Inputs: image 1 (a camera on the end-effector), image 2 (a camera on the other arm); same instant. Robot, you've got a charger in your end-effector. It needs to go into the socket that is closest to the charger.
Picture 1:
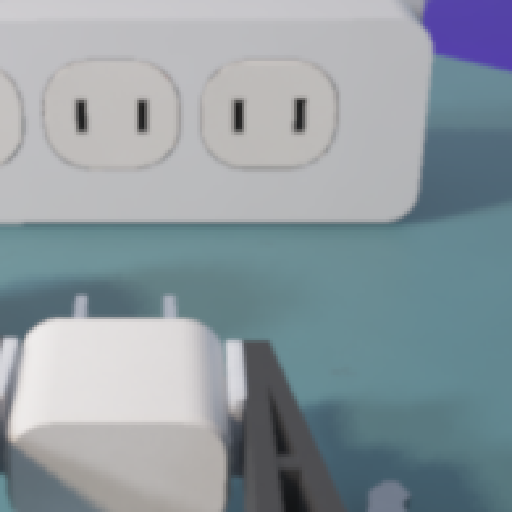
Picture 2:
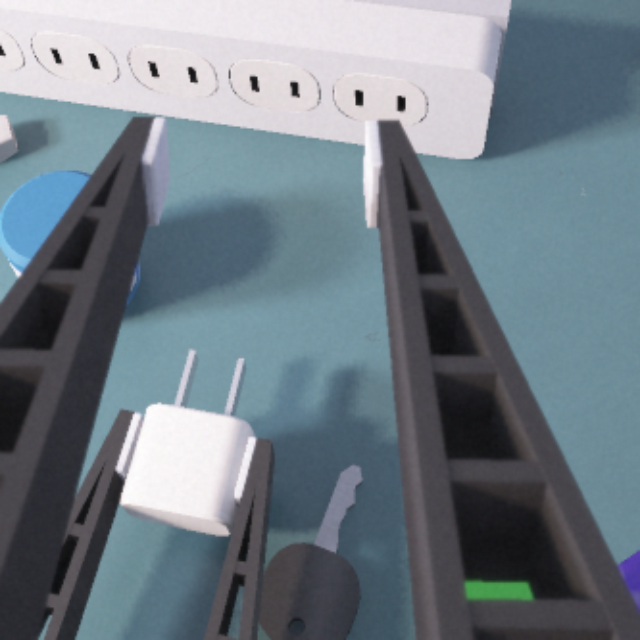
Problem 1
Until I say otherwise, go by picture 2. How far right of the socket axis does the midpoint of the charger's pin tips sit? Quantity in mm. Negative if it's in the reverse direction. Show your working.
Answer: Tip at x=218, y=357, socket at x=274, y=86
Gap along the axis ≈ 89.2 mm
Pushed straight in, it lands at x=297, y=93
Its miss has a component of 23.6 px right
Scale that way ≈ 3.28 px/mm
Offset = 23.6 / 3.28 = 7.2 mm
Answer: 7.2
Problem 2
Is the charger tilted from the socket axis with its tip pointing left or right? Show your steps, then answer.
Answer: Tip at x=218, y=357
30 mm back along its center line: x=188, y=473
If it were straight, that would be at x=185, y=471
The difference has a component of 3.8 px right
At about 4.18 px/mm, that's 3.8 / 4.18 = 0.9 mm
Its rear end leans asin(0.9 / 30) = 2° that way, so its tip points left
Answer: left
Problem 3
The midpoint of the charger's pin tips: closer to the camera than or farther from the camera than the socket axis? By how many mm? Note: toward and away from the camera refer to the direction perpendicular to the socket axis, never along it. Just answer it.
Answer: 0.0 mm
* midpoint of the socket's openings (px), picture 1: x=111, y=116
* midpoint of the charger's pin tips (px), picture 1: x=126, y=314
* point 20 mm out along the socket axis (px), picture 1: x=106, y=147
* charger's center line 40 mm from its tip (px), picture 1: x=118, y=474
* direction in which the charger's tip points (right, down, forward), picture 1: [-0.01, -0.54, 0.84]
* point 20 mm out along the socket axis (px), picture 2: x=258, y=137
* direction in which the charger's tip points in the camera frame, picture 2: [0.20, -0.83, 0.52]
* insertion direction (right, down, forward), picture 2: [0.22, -0.81, 0.55]
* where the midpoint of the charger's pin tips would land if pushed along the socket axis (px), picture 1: x=145, y=125
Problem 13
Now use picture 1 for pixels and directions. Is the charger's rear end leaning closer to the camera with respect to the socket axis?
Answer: no
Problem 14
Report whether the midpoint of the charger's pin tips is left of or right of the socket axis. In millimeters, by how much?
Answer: right, 7.2 mm
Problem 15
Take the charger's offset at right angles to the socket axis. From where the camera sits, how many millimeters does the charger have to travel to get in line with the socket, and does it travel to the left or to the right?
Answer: 7.2 mm, to the left
